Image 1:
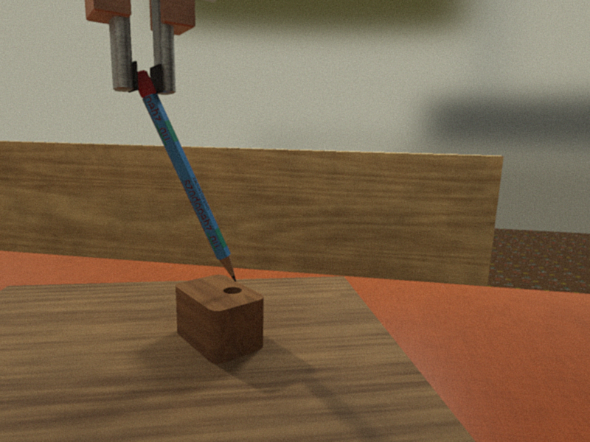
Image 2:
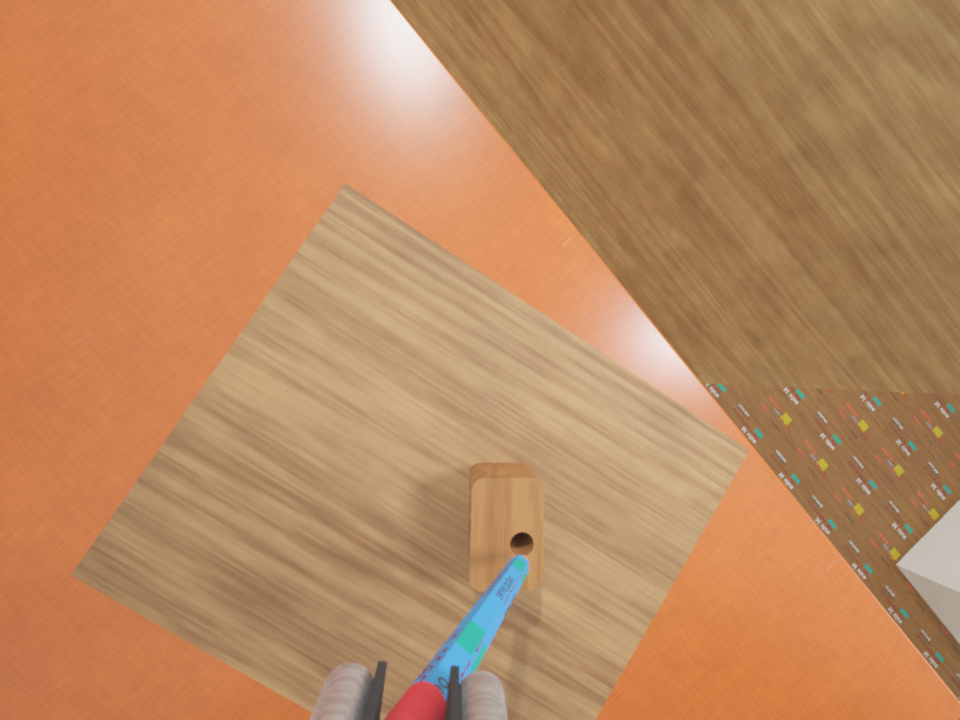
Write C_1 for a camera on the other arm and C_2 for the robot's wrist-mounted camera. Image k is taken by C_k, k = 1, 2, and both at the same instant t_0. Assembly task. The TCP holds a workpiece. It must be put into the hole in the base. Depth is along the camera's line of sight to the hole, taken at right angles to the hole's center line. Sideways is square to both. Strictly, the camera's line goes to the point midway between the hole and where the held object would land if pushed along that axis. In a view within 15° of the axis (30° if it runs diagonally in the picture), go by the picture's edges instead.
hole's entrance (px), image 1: [232, 290]
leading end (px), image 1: [235, 281]
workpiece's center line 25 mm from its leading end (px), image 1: [221, 250]
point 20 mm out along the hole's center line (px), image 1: [232, 263]
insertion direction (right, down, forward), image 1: [-0.03, 0.98, 0.20]
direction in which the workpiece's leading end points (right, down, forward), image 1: [0.37, 0.90, 0.23]
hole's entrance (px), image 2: [521, 544]
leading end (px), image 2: [525, 555]
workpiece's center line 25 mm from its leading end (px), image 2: [517, 568]
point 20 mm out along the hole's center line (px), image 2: [528, 562]
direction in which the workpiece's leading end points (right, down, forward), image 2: [0.25, 0.25, 0.94]
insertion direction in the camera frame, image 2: [-0.08, 0.03, 1.00]
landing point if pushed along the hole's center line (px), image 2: [523, 549]
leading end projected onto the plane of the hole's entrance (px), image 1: [235, 291]
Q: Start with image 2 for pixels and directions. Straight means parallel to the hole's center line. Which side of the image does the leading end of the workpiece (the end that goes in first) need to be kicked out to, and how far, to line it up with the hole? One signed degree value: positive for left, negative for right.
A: 13°
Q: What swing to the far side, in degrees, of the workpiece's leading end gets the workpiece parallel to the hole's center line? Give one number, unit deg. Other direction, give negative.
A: -19
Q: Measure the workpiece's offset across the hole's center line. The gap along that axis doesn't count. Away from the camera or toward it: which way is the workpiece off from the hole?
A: away
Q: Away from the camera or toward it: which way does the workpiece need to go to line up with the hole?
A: toward
